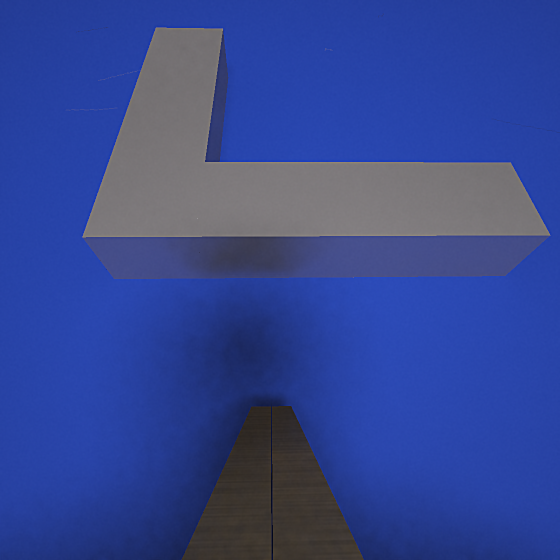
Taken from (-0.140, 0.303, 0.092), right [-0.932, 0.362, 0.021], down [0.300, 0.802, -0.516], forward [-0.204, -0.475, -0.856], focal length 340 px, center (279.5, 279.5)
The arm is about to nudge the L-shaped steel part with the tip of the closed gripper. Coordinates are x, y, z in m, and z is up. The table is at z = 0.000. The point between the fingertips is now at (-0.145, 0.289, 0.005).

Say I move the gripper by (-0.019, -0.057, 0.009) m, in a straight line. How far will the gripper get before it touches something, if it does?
About 0.042 m

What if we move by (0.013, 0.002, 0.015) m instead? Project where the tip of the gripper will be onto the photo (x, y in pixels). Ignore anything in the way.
(210, 435)
